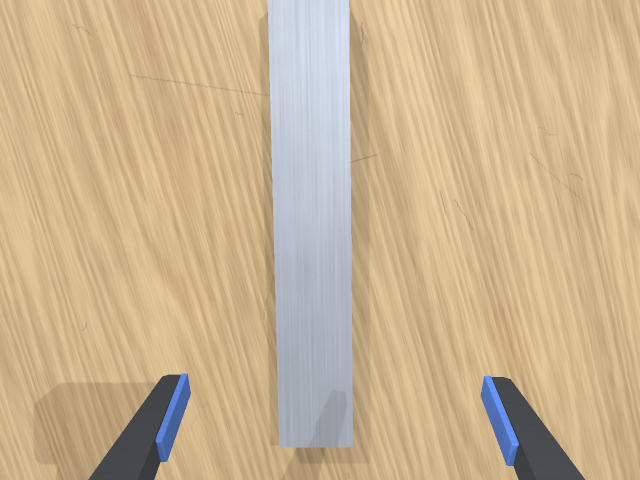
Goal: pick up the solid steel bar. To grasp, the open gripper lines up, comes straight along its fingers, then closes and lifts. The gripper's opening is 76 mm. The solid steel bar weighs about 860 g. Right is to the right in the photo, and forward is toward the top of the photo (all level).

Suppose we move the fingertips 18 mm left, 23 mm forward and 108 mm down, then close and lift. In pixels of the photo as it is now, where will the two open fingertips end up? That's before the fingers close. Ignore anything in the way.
(214, 244) and (374, 245)

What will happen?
It's held firmly, and lifts cleanly.

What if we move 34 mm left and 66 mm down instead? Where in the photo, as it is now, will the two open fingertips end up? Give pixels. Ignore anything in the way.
(151, 315) and (342, 316)

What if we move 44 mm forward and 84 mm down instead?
(243, 203) and (424, 203)

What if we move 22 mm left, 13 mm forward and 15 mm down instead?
(126, 317) and (389, 318)

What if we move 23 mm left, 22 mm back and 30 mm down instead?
(148, 409) and (380, 411)

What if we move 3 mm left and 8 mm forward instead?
(176, 351) and (470, 353)

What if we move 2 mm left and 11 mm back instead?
(184, 422) and (474, 424)

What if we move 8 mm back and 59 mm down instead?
(233, 341) and (433, 342)

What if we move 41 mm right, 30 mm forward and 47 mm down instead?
(341, 248) and (562, 249)
